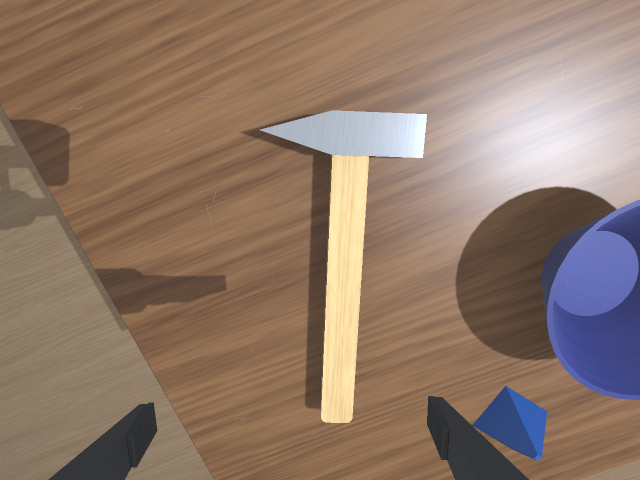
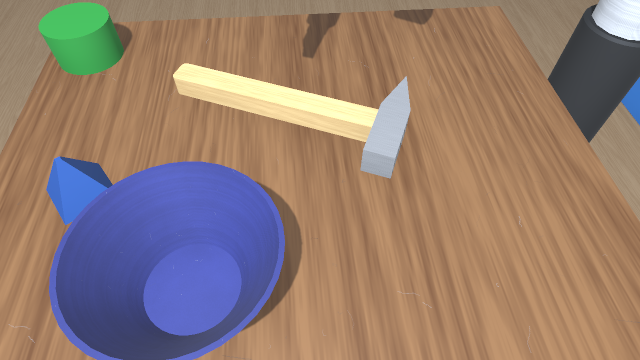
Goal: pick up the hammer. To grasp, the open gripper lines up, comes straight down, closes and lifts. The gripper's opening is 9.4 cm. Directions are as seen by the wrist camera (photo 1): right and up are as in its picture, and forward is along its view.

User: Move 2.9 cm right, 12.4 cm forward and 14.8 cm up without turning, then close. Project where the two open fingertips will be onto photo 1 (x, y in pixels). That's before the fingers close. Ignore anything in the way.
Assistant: [278, 109] and [419, 106]

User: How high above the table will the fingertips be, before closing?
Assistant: 1.2 cm

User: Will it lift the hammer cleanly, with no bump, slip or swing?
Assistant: No.
